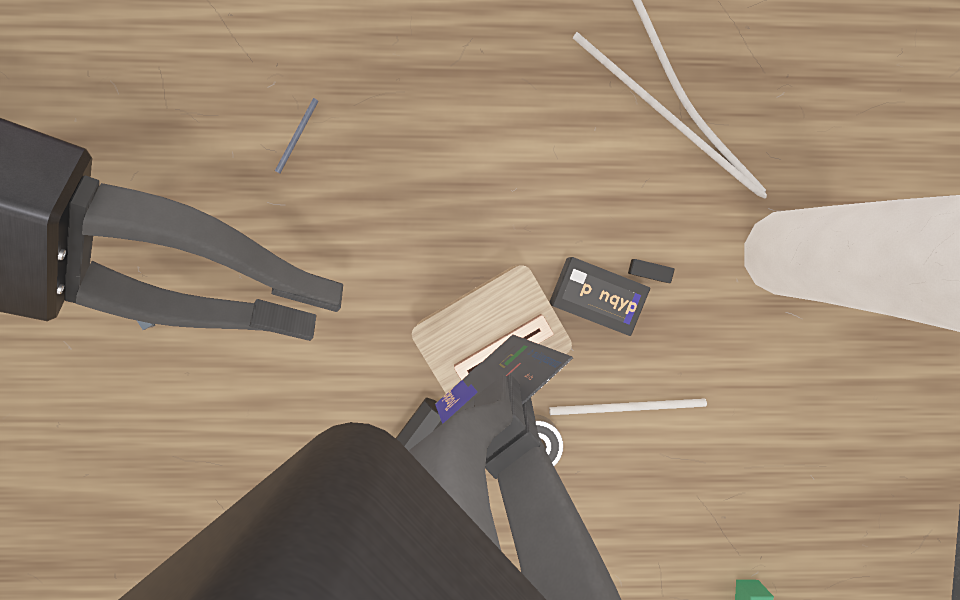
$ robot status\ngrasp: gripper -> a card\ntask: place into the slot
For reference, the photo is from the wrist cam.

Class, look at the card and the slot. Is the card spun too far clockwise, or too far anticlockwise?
anticlockwise
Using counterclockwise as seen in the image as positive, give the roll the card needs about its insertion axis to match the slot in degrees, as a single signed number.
-10
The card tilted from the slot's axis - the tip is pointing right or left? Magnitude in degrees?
left, 9 degrees
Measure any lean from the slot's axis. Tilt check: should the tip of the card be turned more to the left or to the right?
right
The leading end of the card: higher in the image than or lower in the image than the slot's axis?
higher
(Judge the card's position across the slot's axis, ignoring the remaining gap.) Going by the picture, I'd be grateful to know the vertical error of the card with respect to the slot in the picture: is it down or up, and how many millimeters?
Up, 2.3 mm
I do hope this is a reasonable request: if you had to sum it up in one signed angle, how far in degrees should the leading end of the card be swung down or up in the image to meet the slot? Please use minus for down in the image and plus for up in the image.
+3°
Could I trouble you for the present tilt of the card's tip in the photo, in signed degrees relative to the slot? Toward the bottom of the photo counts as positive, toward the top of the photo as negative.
+3°
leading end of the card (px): (474,369)
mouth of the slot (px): (503,350)
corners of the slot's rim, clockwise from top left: (466,370), (539,327), (541,331), (468,373)
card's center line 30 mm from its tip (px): (485,379)
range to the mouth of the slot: 32.0 cm
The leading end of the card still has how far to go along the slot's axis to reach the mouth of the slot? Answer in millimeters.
Hard to tell when looking along the axis: probably 44 to 77 mm. A look from the side would settle it.
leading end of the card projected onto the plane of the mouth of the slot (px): (473,347)
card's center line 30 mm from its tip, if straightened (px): (475,382)
